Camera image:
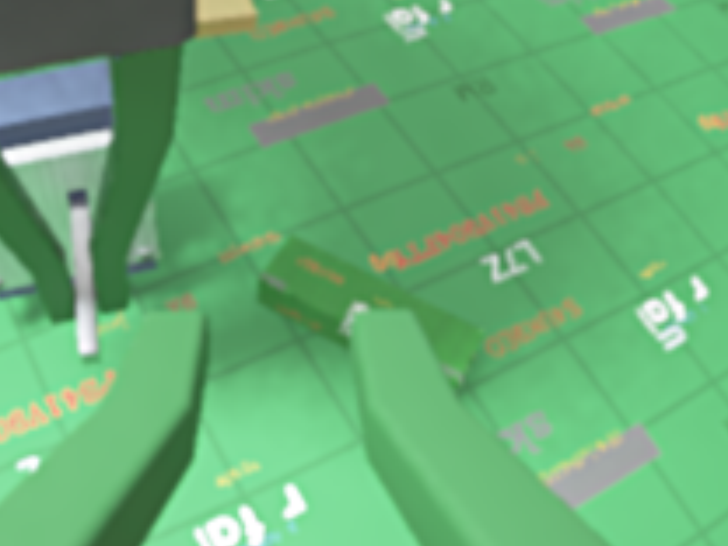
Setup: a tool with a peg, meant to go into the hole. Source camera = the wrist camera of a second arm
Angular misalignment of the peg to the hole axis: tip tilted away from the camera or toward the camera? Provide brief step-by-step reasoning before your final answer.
If it were straight, the peg would be seen about 51° from end-on
It's seen about 59° from end-on
Its back end leans 59 - 51 = 8° away from the camera, so its tip points toward the camera
Answer: toward

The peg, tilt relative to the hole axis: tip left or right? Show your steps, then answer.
Tip at (80, 214)
50 mm back along its center line: (89, 350)
If it were straight, that would be at (103, 337)
The difference has a component of 16.3 px left
At about 3.18 px/mm, that's 16.3 / 3.18 = 5.1 mm
Its back end leans asin(5.1 / 50) = 6° that way, so its tip points right
Answer: right

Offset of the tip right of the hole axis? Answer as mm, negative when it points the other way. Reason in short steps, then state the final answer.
Tip at (80, 214), hole at (78, 200)
Gap along the axis ≈ 6.2 mm
Pushed straight in, it lands at (78, 200)
Its miss has a component of 0.0 px right
Scale that way ≈ 2.9 px/mm
Offset = 0.0 / 2.9 = 0.0 mm
Answer: 0.0

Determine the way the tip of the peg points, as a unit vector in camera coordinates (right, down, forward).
[-0.14, -0.90, 0.40]

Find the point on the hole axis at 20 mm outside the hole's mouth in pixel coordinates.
(86, 246)
